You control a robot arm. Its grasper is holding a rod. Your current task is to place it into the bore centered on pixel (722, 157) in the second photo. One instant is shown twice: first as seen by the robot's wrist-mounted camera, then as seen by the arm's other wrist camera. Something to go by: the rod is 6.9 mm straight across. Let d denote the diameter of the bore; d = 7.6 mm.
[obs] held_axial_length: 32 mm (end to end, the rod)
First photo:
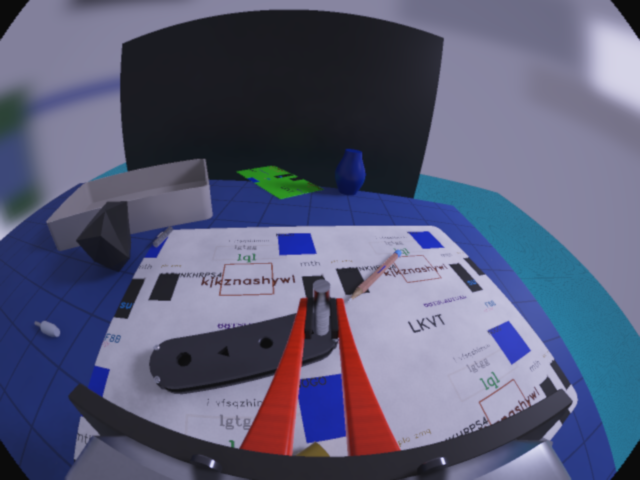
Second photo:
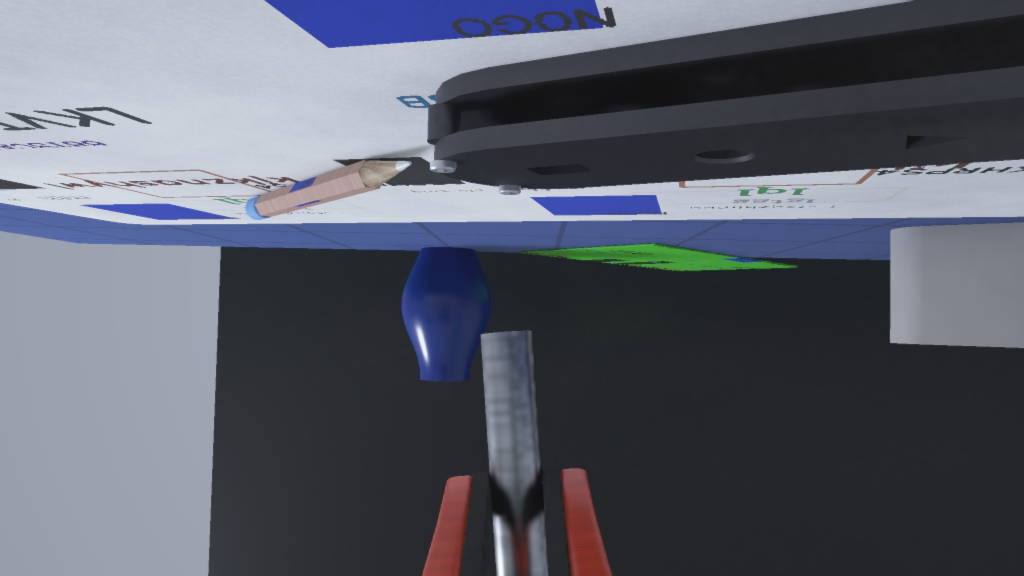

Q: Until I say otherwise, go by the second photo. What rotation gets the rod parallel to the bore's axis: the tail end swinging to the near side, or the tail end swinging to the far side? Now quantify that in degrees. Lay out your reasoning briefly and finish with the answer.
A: Tip at [506, 332]
30 mm back along its center line: [522, 563]
If it were straight, that would be at [500, 559]
The difference has a component of 4.7 px to the near side
At about 2.74 px/mm, that's 4.7 / 2.74 = 1.7 mm
Its tail end leans asin(1.7 / 30) = 3° that way, so its tip points to the far side
=> 3 deg to the far side
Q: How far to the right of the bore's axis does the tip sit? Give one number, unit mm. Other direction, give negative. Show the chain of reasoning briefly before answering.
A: Tip at [506, 332], bore at [722, 157]
Gap along the axis ≈ 25.2 mm
Pushed straight in, it lands at [510, 146]
Its miss has a component of 212.6 px left
Scale that way ≈ 7.33 px/mm
Offset = 212.6 / 7.33 = 29.0 mm
=> -29.0
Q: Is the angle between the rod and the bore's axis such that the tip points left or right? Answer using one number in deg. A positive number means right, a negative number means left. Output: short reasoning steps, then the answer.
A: Tip at [506, 332]
30 mm back along its center line: [522, 563]
If it were straight, that would be at [500, 559]
The difference has a component of 23.5 px right
At about 7.57 px/mm, that's 23.5 / 7.57 = 3.1 mm
Its tail end leans asin(3.1 / 30) = 6° that way, so its tip points left
=> -6
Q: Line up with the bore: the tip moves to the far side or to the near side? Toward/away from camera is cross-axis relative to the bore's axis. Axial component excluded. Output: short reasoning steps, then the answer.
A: The second photo: tip at [506, 332], bore at [722, 157]
The first photo: tip at [321, 329], bore at [265, 342]
Let g be the gap along the axis, d the offset away from the second photo's camera, and s the offset to the right in the second photo
s ≈ -29.0 mm
In the second photo it looks 22.2 mm out along the axis: 0.98 g + 0.21 d + 0.03 s = 22.2
In the first photo it looks 2.9 mm out along the axis: 0.53 g + 0.83 d + 0.14 s = 2.9
Solving: g = 25.2 mm, d = -7.7 mm
=> far side
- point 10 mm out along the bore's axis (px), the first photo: [264, 333]
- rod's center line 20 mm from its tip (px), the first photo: [321, 304]
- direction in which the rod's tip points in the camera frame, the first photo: [0.00, 0.80, 0.59]
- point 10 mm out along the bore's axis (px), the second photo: [722, 228]
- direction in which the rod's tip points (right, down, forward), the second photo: [-0.07, -0.99, 0.11]
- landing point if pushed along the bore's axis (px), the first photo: [316, 354]
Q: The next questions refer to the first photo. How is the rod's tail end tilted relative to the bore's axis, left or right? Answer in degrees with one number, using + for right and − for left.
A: -6
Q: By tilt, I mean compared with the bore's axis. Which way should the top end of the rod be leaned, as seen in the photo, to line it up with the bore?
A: Right
